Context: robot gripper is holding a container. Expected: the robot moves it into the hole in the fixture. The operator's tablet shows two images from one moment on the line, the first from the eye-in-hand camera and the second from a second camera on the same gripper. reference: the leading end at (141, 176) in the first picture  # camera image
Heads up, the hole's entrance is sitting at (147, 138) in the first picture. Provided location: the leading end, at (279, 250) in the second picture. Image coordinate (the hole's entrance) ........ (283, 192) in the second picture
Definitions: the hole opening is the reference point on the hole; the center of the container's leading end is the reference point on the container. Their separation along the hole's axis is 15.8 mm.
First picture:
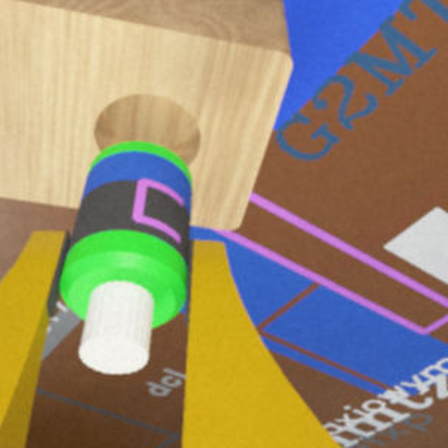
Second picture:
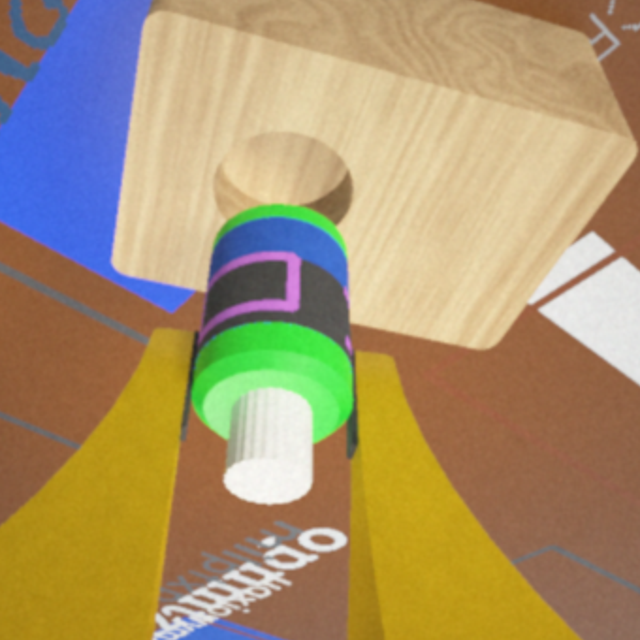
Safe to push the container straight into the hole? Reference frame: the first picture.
Yes. It's lined up and straight, so guide it straight in.
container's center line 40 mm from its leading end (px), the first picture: (119, 316)
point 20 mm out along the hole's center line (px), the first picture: (139, 191)
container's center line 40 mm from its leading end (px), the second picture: (270, 431)
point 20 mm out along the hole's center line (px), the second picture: (279, 262)
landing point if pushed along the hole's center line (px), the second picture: (282, 195)
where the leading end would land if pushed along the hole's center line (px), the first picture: (147, 136)
